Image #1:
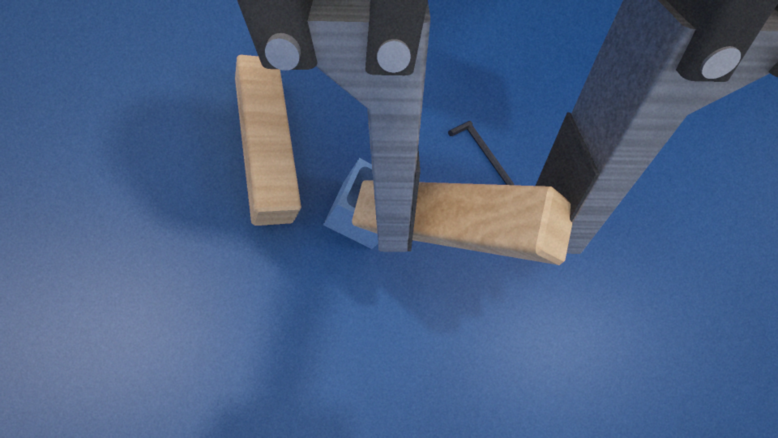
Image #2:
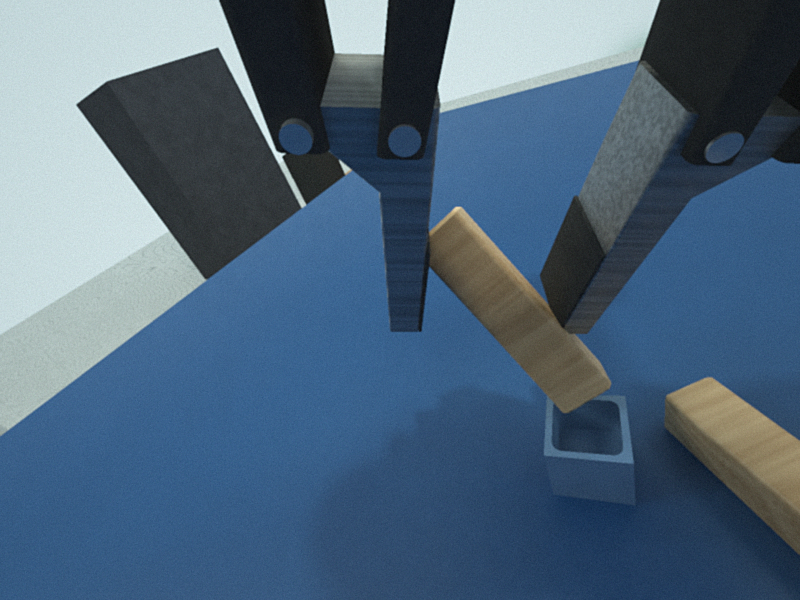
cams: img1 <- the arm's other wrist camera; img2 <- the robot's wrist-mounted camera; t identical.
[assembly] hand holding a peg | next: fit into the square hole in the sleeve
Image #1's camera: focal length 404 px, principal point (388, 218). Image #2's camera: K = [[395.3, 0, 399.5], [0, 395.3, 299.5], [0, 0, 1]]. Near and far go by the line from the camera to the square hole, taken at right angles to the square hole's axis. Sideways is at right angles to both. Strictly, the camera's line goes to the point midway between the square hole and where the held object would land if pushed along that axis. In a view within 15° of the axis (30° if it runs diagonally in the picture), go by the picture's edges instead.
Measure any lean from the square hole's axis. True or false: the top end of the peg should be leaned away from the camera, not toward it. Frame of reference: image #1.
True

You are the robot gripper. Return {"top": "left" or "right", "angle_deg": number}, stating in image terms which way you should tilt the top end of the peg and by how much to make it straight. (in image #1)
{"top": "left", "angle_deg": 33}

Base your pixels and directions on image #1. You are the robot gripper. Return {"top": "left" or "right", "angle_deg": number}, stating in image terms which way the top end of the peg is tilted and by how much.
{"top": "right", "angle_deg": 33}

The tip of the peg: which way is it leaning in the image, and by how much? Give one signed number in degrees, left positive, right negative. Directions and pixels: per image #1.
33°

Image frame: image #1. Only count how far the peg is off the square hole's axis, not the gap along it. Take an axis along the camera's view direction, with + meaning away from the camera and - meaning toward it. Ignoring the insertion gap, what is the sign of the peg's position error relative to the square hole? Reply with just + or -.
-

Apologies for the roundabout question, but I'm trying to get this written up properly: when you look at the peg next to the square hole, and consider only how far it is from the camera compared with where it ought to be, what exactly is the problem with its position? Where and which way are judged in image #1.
It's too close to the camera

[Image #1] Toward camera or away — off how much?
7.6 mm toward the camera.

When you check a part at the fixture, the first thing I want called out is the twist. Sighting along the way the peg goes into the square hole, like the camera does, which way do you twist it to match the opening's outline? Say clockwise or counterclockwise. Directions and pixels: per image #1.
clockwise

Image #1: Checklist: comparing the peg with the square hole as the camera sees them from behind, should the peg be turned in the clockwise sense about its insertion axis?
Yes

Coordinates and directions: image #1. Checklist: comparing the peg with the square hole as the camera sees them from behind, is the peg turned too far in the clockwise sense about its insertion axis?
No
